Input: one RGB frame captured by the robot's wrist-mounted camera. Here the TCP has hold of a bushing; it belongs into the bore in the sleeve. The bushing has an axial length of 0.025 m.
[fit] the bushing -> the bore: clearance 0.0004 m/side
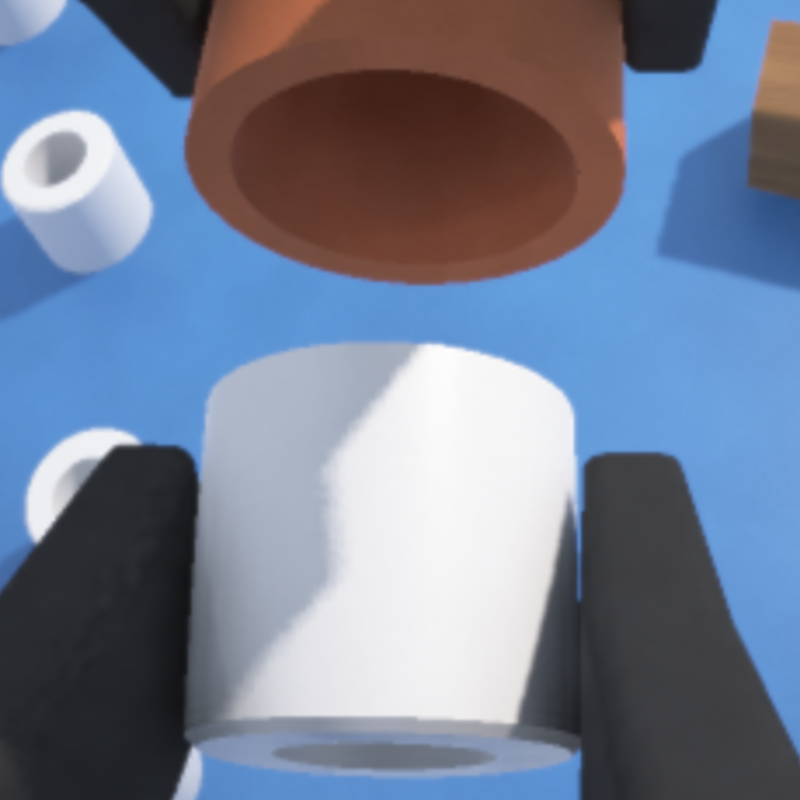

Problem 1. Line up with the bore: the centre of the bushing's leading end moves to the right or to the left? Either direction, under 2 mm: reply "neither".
neither
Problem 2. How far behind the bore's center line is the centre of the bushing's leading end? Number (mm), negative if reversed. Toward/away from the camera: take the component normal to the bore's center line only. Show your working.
Leading end at [389, 422], bore at [403, 178]
Gap along the axis ≈ 19.9 mm
Pushed straight in, it lands at [407, 196]
Its miss has a component of 18.1 px away from the viewer
Scale that way ≈ 6.67 px/mm
Offset = 18.1 / 6.67 = 2.7 mm
=> 2.7
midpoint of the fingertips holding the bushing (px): [393, 562]
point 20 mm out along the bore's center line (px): [383, 409]
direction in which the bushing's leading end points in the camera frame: [-0.03, -0.89, 0.46]
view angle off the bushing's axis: 68 deg
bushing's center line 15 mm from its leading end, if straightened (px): [376, 618]
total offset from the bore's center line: 2.8 mm
